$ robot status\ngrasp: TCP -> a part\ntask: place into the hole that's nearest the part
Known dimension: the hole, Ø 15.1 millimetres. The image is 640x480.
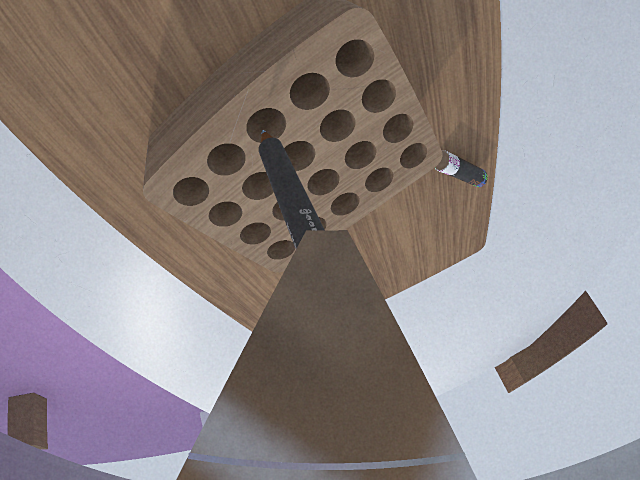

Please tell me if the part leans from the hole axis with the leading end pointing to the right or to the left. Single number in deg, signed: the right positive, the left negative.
-1
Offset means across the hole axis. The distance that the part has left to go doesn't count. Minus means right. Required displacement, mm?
-1.8 mm
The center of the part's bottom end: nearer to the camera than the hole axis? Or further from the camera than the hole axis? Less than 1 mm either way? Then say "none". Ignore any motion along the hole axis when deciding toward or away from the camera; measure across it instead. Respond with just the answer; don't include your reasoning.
nearer
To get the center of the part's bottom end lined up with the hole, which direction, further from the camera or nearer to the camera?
further
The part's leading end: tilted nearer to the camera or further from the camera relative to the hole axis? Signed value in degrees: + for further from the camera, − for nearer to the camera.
4
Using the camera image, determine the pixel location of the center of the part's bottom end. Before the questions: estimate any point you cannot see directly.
[263, 131]
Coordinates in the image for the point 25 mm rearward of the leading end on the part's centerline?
[279, 168]
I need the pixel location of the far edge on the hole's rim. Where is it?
[272, 141]
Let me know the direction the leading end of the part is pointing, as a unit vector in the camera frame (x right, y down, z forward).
[-0.32, -0.68, 0.66]
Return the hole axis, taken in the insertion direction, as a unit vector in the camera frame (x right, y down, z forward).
[-0.31, -0.73, 0.61]
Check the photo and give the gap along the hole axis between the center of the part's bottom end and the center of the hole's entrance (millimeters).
5.9 mm
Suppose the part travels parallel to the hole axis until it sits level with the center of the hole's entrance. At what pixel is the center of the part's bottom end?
[259, 123]
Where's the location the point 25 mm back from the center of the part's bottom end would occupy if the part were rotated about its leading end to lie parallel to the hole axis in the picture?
[279, 172]
